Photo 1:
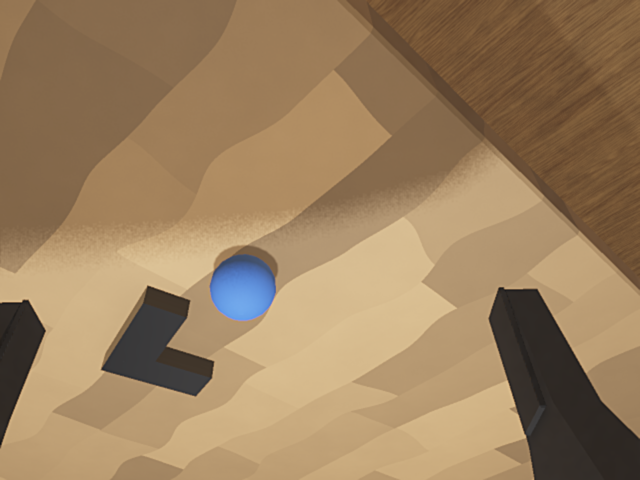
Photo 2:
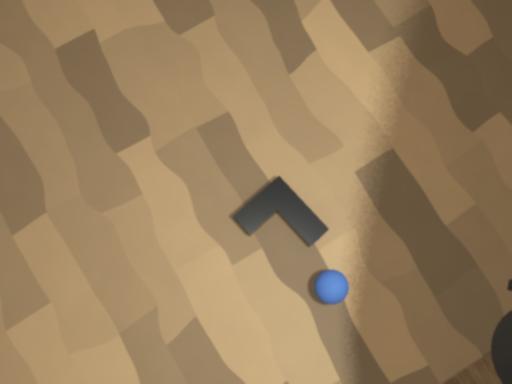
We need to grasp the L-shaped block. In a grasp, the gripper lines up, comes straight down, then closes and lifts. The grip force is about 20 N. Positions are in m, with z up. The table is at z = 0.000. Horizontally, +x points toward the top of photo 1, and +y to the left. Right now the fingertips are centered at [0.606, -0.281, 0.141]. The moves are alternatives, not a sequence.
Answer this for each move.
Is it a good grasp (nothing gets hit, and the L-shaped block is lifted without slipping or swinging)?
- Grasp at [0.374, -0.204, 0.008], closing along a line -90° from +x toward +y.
No.
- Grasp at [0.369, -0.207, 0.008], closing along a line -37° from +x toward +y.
Yes.
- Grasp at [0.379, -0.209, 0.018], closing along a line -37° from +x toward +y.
No.
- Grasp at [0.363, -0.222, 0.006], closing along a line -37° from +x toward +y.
No.
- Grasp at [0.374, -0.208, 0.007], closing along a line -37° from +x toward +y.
Yes.
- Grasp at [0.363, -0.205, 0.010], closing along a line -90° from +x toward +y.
No.
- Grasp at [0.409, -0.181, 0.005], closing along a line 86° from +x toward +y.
Yes.
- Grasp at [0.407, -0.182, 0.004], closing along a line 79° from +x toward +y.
Yes.
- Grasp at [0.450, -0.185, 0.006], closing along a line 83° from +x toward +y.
Yes.
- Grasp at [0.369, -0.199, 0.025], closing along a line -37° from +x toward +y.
No.
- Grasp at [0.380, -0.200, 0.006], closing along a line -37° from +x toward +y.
Yes.
